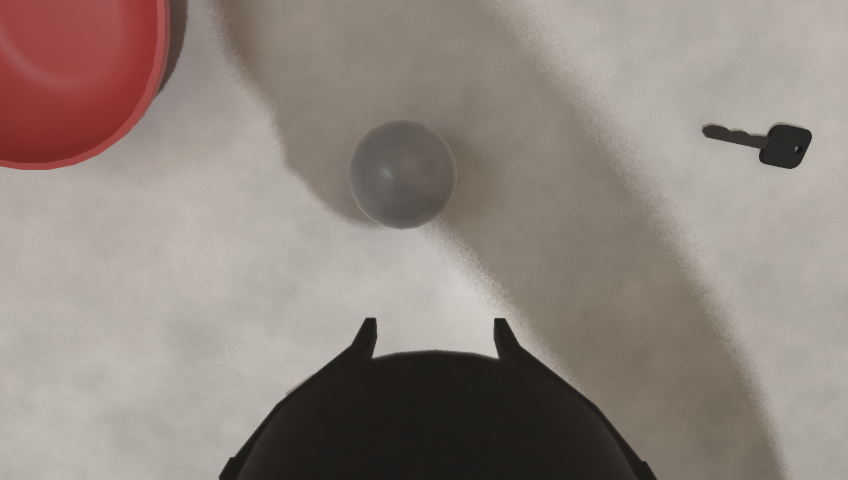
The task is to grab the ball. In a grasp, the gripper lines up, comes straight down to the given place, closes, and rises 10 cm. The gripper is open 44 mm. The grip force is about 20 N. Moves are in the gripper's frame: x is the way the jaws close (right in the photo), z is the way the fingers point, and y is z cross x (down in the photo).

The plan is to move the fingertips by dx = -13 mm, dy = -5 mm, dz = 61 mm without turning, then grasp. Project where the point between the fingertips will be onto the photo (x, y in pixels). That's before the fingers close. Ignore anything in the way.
(410, 261)

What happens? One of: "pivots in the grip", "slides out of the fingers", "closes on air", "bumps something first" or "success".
closes on air

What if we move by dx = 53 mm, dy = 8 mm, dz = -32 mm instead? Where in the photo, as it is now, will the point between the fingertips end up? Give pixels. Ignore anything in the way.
(606, 403)

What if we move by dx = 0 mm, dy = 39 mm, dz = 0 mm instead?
(435, 415)

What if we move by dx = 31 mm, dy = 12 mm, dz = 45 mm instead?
(499, 305)

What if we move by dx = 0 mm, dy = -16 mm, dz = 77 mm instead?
(433, 231)

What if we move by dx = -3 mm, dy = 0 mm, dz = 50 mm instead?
(429, 277)

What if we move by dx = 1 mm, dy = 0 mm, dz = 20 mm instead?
(437, 305)

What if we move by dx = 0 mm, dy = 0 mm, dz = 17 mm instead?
(435, 308)

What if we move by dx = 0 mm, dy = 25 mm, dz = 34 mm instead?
(435, 341)
